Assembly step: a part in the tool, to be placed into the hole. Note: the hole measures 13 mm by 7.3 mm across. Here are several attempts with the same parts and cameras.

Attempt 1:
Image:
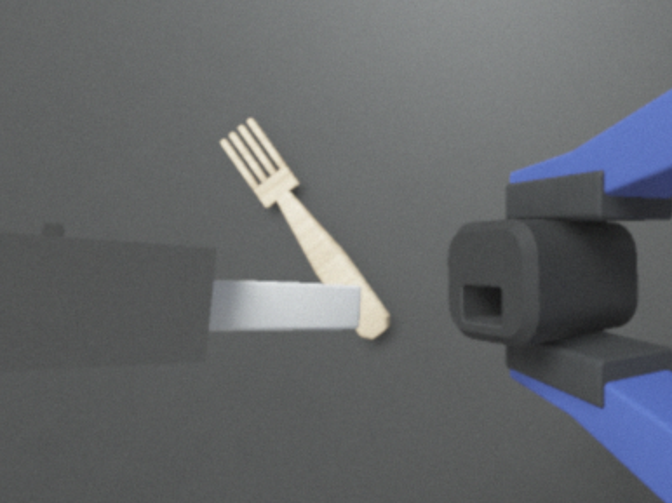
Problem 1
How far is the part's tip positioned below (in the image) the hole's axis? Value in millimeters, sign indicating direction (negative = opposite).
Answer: -1.8
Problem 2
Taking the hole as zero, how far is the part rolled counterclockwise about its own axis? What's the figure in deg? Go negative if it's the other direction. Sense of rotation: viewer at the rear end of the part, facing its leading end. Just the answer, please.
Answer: 6
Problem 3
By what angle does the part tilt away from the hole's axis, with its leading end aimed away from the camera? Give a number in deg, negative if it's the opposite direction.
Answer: -1
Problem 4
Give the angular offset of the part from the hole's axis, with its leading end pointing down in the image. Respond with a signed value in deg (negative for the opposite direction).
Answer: 6

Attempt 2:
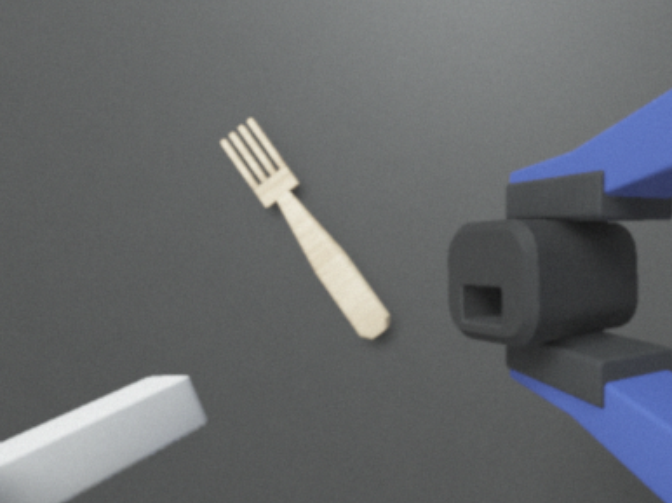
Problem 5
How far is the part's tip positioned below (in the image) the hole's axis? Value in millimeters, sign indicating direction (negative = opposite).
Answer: 7.6
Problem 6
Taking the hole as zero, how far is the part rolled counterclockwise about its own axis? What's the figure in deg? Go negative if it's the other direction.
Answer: 6
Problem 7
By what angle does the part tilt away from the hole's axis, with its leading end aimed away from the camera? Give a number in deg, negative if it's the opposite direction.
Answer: 9
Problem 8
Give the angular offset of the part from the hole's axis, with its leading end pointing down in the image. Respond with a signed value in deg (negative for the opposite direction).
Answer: -19

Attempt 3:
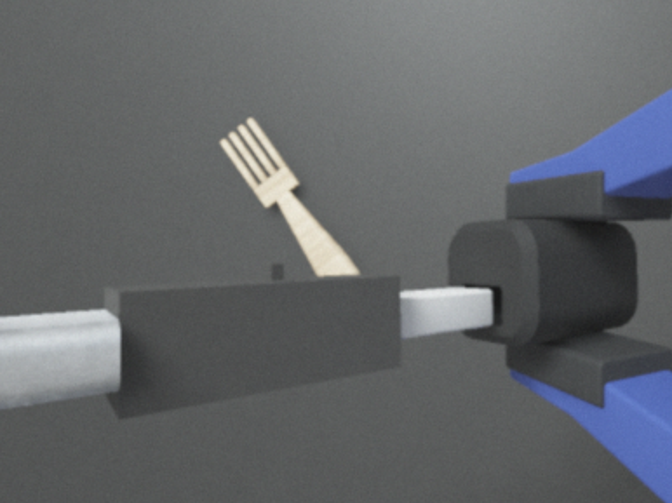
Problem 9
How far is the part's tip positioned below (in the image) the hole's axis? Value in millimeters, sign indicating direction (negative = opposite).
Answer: 0.0
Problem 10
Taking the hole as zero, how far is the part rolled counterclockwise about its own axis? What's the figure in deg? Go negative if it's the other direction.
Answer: 0
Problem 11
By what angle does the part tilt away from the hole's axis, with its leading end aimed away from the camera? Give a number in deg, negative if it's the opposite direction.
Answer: 0
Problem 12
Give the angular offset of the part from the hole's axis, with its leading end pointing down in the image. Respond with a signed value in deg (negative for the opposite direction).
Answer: 0

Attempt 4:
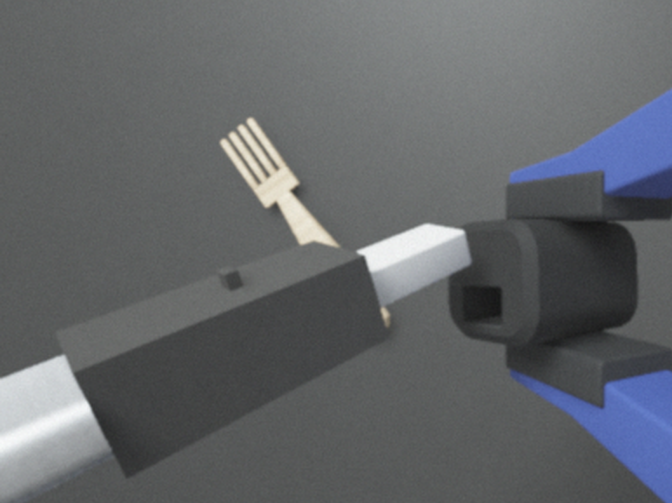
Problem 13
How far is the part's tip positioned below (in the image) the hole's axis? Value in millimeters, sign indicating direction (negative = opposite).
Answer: -12.2
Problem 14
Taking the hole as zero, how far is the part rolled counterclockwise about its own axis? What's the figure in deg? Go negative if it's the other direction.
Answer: -9
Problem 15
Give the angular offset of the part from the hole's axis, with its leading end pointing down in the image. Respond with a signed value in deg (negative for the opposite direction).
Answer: -20

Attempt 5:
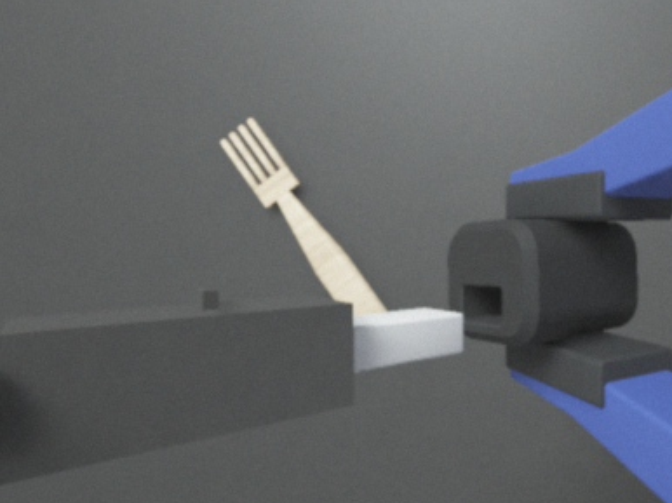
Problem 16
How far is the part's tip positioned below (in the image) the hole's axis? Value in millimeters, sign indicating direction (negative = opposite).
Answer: 3.6
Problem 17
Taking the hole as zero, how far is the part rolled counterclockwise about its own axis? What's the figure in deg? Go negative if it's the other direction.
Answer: -1
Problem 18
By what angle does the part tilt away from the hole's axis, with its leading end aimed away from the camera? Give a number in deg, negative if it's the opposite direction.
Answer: 0
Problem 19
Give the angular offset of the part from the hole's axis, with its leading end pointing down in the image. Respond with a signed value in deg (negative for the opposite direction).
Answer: 0

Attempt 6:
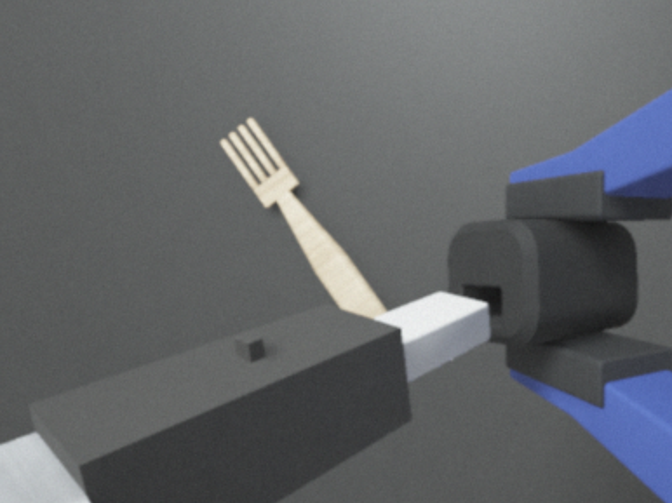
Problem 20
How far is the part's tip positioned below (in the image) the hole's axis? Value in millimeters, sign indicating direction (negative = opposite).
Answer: 1.4
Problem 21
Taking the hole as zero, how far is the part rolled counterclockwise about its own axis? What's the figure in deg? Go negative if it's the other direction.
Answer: -9
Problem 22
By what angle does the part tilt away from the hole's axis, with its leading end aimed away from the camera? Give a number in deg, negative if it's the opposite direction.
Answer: 7
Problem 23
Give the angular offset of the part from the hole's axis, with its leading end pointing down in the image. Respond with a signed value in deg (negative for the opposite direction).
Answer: -14
